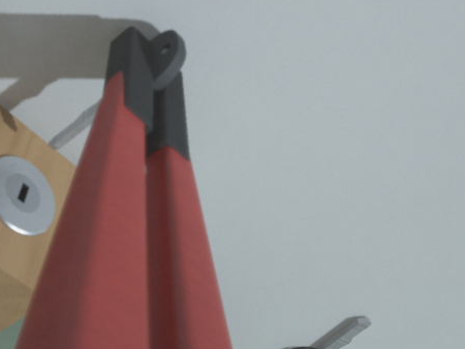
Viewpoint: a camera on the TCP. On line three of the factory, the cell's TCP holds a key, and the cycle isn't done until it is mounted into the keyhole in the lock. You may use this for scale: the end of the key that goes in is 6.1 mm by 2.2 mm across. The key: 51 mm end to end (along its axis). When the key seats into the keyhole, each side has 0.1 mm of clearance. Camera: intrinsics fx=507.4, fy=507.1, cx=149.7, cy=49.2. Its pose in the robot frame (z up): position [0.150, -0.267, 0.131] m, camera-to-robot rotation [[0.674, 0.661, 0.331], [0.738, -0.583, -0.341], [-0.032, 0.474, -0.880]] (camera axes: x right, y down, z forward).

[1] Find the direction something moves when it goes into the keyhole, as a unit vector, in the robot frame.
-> [0.00, -1.00, 0.00]
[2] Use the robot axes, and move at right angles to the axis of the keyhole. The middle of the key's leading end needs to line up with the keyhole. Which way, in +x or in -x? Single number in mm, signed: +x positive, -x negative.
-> 1.0
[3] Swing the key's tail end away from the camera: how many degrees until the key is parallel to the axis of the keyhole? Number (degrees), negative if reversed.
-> -2
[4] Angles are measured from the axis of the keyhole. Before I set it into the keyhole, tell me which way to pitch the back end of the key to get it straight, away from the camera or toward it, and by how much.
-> Toward the camera by 2°
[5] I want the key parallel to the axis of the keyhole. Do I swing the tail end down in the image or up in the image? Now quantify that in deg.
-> down, 1 deg
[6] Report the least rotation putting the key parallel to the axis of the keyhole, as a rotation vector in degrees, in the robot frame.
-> [3, 0, 0]
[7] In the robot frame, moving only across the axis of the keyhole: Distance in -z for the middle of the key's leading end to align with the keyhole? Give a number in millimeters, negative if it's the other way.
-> -12.5
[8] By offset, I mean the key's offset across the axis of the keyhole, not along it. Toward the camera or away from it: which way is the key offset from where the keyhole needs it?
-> Away
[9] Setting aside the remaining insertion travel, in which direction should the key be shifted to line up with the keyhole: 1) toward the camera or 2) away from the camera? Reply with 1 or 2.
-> 1
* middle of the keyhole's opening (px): (23, 192)
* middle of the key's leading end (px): (51, 145)
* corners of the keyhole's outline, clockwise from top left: (22, 182), (29, 187), (23, 203), (17, 198)
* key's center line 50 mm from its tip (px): (179, 44)
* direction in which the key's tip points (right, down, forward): [-0.74, 0.60, 0.30]
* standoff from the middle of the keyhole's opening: 8.8 mm
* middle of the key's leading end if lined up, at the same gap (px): (44, 177)
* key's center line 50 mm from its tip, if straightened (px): (179, 47)
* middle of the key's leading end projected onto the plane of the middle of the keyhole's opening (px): (31, 161)
